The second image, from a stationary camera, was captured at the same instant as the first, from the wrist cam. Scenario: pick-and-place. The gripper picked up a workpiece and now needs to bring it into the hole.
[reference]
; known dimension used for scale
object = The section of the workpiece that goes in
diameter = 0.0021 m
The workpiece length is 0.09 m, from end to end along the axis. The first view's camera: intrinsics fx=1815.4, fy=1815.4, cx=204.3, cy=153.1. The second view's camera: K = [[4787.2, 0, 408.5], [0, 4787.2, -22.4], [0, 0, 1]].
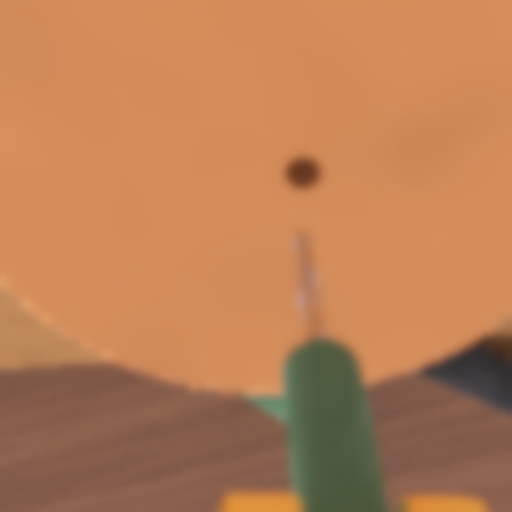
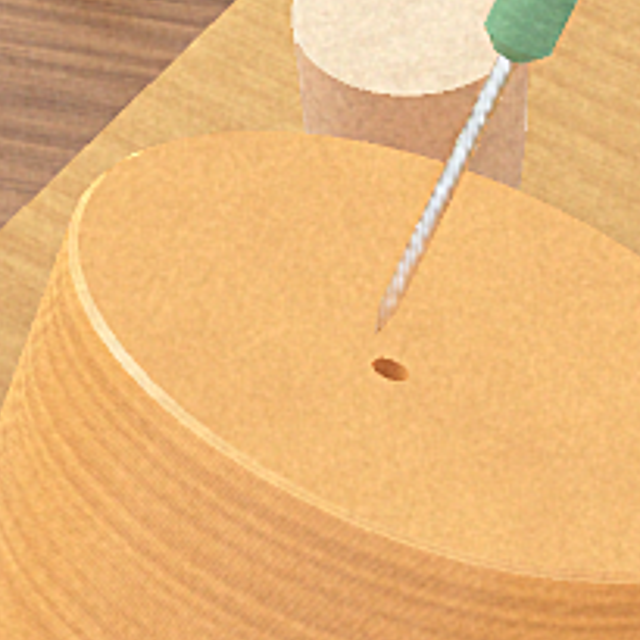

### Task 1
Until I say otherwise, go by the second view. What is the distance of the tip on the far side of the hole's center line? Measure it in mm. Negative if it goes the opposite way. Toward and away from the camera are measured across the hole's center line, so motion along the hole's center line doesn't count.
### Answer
-3.5
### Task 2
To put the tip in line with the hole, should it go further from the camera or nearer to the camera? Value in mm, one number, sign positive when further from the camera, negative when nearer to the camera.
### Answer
+3.5
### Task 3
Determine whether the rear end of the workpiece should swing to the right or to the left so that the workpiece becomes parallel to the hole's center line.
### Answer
Left
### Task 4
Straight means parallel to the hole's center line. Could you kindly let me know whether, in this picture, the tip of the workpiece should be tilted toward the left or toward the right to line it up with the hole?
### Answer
The tip should be tilted toward the right.
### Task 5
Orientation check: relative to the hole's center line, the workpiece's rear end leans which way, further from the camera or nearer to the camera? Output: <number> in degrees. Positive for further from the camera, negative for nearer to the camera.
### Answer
+6.6
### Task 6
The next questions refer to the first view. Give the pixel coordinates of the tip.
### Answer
(300, 232)
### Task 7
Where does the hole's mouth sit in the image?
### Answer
(303, 173)
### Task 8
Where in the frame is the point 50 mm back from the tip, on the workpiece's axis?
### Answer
(334, 459)
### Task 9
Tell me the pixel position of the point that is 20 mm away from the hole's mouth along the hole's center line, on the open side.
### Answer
(315, 266)
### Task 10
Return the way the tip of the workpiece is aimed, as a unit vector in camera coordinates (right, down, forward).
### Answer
[0.00, -0.33, 0.94]
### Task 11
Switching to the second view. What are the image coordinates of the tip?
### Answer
(375, 333)
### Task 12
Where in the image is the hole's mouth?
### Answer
(390, 369)
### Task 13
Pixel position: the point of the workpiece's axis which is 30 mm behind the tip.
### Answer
(499, 77)
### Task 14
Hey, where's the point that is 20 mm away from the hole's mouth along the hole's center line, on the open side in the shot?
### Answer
(456, 205)
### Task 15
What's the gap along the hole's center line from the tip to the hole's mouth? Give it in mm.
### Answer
5.1 mm
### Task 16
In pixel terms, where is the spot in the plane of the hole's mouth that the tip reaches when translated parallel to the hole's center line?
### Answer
(358, 375)
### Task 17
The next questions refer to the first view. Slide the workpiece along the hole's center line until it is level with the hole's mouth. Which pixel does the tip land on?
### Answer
(297, 209)
